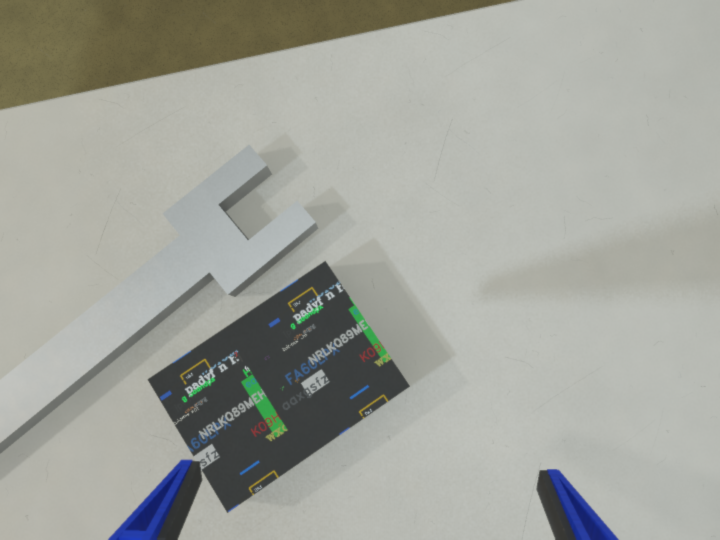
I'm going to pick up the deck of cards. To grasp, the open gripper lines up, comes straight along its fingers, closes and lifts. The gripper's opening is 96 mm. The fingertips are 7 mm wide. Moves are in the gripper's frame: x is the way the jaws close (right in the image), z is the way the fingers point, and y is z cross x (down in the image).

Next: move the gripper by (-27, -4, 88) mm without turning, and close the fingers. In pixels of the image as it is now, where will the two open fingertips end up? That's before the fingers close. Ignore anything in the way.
(203, 315) and (418, 319)

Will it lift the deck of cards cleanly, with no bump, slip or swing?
No.

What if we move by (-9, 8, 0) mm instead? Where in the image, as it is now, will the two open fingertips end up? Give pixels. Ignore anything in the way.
(174, 490) and (502, 499)

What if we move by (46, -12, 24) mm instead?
(362, 387) and (665, 394)

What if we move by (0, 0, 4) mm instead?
(206, 459) and (533, 467)

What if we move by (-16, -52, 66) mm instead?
(200, 228) and (460, 232)

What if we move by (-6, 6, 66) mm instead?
(239, 363) and (473, 368)

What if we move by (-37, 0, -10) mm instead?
(55, 492) and (407, 502)

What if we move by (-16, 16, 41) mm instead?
(197, 421) and (454, 428)
